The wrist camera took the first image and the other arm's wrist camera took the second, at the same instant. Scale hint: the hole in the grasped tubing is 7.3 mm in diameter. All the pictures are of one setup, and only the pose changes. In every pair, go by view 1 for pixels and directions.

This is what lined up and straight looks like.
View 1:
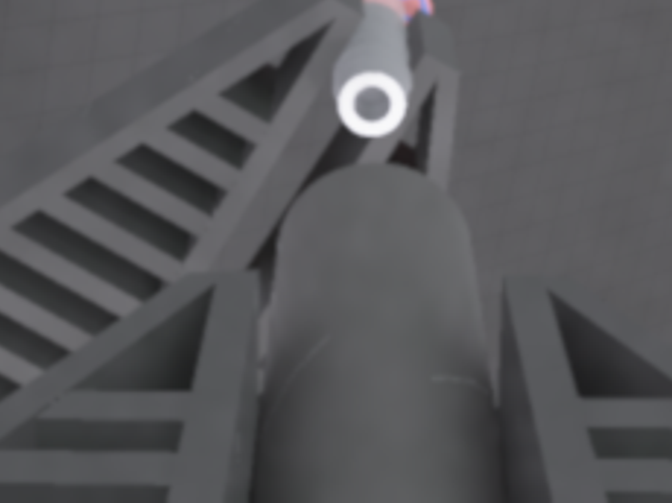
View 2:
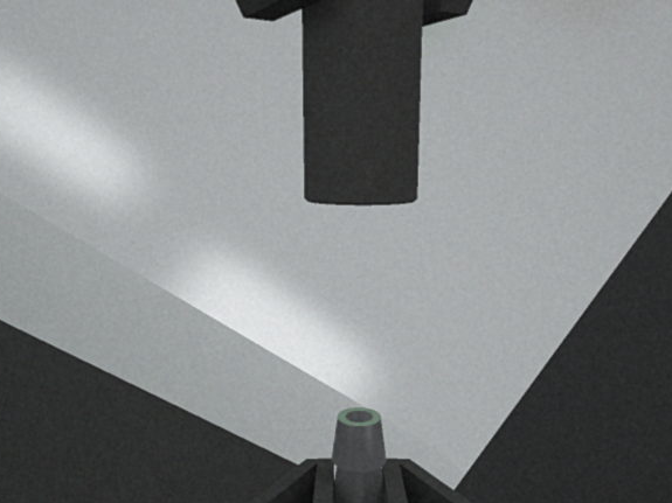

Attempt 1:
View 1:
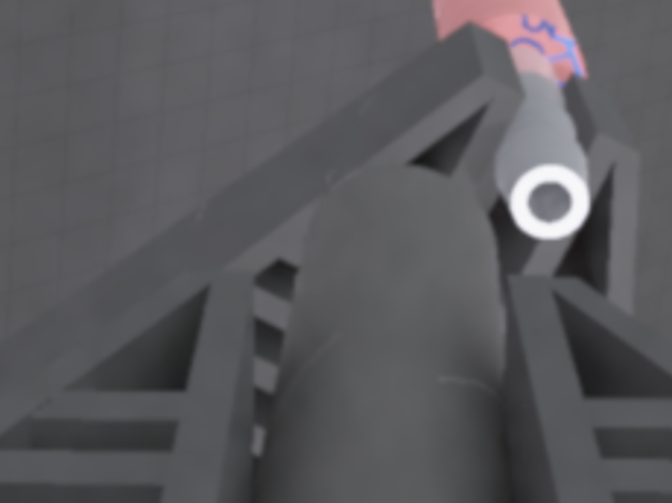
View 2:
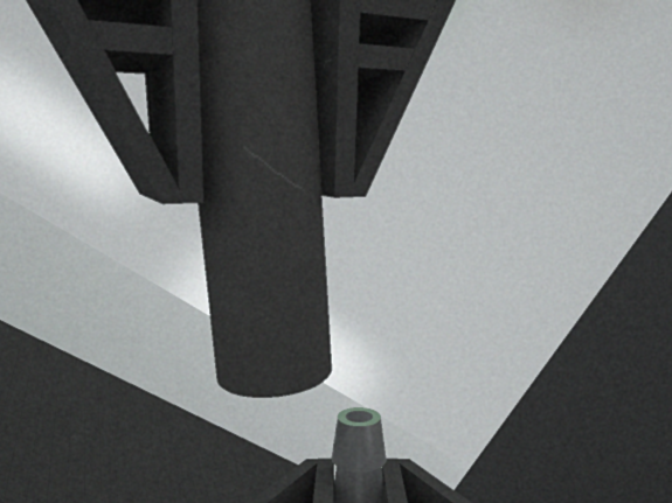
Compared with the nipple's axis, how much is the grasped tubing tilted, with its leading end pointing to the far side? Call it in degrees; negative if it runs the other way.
+1

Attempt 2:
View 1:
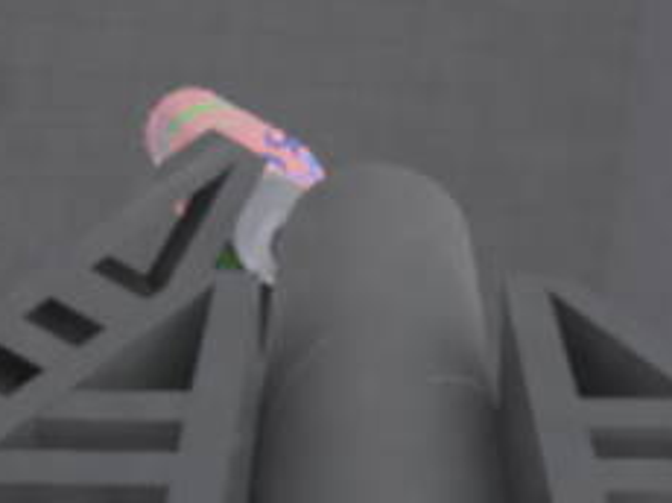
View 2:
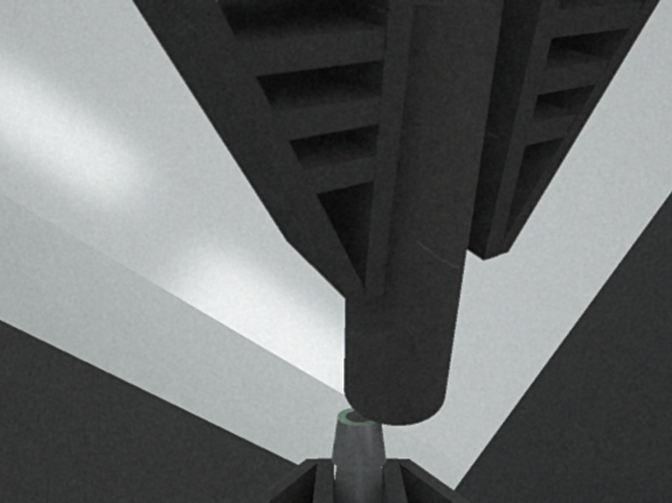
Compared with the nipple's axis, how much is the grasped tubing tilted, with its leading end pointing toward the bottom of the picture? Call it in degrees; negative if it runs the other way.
-18
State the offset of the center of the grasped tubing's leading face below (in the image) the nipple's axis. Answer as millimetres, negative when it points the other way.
+0.2

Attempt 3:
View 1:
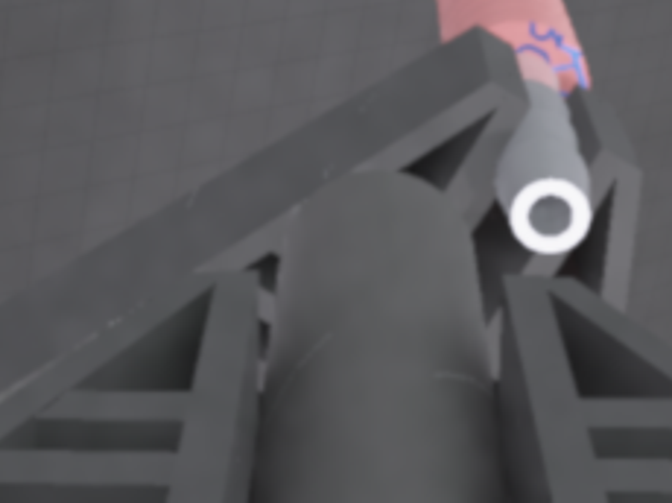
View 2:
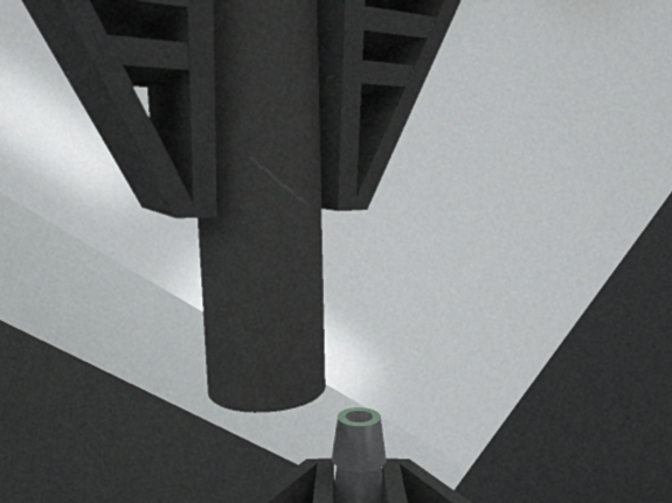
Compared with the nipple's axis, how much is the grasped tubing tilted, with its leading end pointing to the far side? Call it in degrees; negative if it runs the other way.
+2

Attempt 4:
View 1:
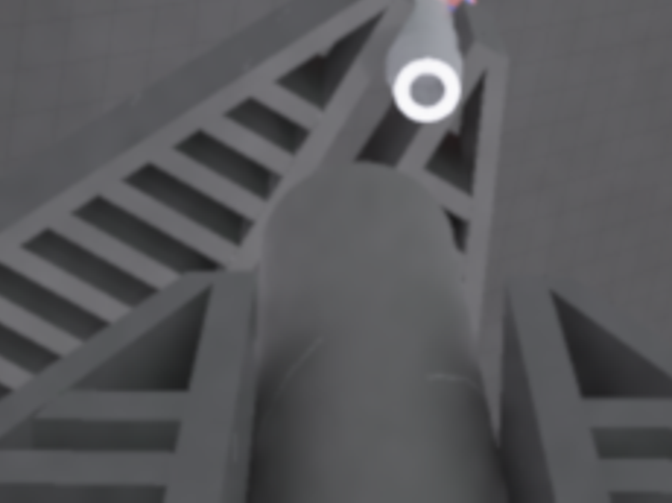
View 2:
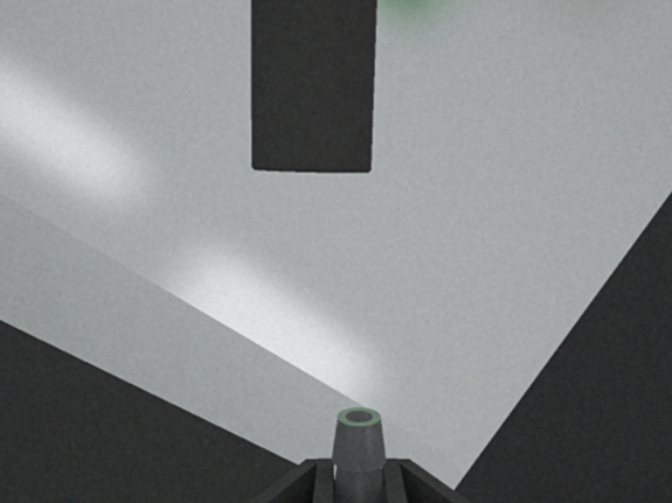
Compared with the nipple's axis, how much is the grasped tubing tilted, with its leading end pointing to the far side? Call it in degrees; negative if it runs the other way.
0
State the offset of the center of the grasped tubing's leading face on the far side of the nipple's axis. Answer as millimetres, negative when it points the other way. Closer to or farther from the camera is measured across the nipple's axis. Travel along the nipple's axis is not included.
-0.6
